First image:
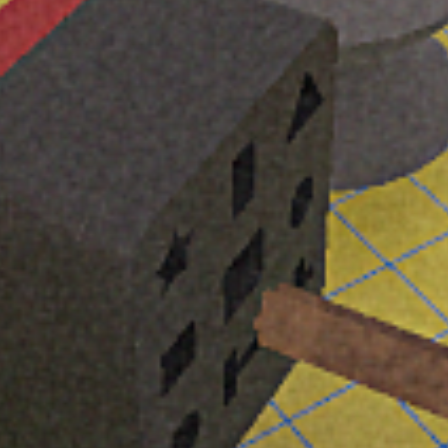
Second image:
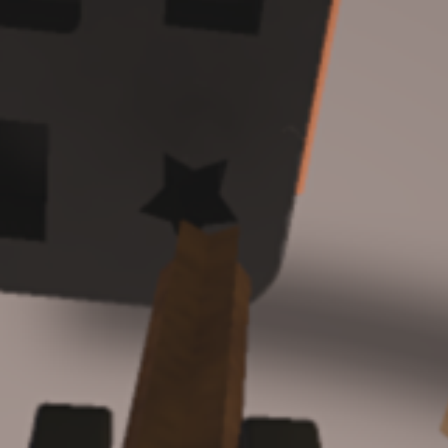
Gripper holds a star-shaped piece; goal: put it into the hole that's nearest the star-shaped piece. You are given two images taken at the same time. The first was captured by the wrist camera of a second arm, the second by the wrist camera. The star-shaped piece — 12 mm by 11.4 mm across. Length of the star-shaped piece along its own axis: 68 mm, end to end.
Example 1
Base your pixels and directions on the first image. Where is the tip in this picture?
(264, 310)
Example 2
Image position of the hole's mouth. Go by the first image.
(175, 260)
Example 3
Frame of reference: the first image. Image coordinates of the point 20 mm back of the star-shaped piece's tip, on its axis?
(366, 350)
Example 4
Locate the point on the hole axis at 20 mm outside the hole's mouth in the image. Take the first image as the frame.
(267, 301)
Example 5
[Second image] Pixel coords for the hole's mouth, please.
(190, 200)
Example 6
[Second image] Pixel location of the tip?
(207, 259)
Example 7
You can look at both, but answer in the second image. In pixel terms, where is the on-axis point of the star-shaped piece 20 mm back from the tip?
(197, 327)
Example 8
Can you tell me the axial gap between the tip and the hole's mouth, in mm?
20.7
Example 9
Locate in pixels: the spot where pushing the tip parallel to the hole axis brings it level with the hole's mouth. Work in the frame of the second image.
(204, 201)
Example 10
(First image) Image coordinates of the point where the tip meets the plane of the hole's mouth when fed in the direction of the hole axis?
(169, 267)
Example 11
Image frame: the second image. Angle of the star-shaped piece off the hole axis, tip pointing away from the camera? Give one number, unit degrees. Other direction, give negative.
+1
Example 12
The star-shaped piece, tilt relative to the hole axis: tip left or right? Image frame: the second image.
right
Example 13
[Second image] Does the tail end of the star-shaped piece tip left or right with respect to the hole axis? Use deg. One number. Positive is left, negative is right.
+4
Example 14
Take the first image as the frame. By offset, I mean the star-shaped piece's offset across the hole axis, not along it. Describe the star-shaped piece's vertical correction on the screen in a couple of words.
Move it up
